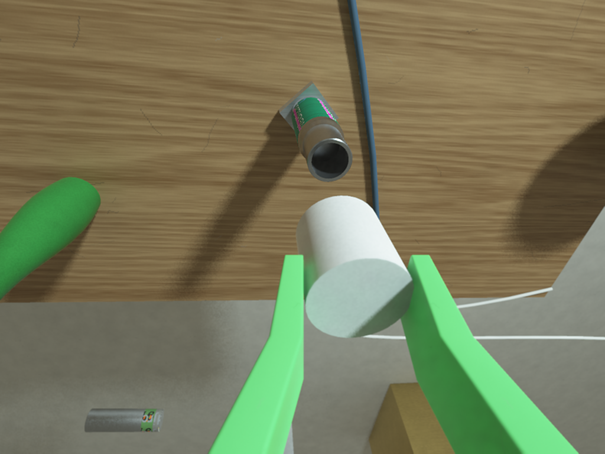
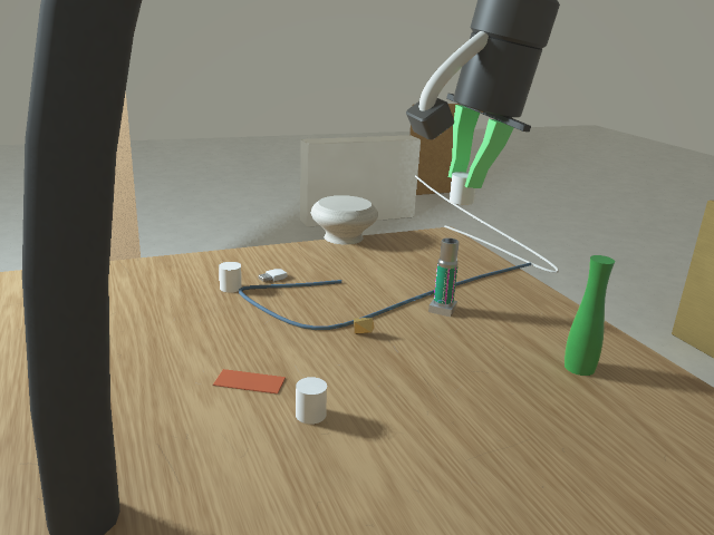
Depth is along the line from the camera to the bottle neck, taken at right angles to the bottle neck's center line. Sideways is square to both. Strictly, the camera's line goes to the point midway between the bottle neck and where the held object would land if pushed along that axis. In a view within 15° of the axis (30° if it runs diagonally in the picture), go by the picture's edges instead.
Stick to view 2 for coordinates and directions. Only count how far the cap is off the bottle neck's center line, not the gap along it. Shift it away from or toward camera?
Away
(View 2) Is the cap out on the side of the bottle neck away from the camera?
No
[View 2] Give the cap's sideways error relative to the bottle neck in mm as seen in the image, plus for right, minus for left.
+6.8 mm
